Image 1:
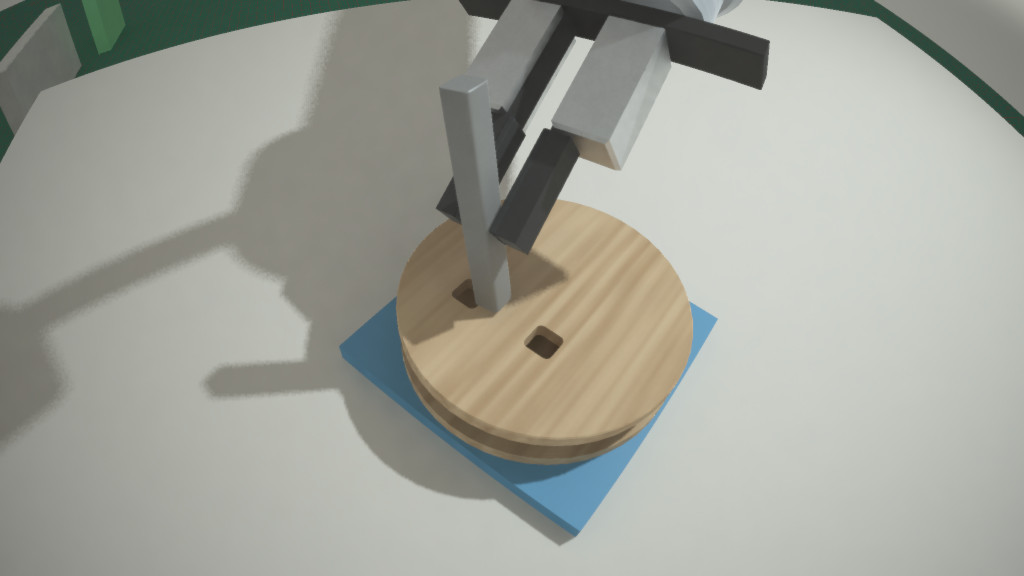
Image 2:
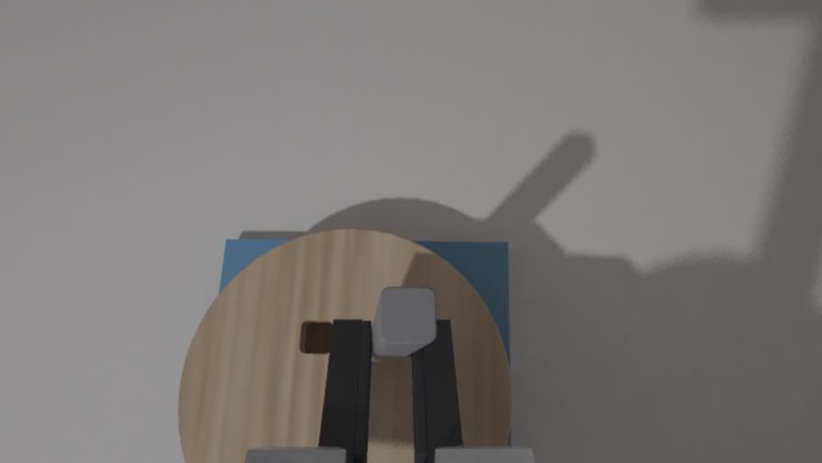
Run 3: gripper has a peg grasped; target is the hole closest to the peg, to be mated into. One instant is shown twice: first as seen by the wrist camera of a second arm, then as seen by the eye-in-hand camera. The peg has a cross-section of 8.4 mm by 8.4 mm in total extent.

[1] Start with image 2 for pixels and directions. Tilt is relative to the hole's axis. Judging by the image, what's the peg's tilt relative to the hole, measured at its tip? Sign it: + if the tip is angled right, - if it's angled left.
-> -11°
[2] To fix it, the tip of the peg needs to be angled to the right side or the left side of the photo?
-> It needs to be angled to the right side.
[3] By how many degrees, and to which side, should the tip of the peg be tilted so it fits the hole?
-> 11° to the right
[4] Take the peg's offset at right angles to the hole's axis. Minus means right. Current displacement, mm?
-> 7.2 mm
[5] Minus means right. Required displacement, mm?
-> -7.2 mm
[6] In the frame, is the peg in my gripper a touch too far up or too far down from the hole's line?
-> down
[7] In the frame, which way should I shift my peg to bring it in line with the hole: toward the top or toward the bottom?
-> top
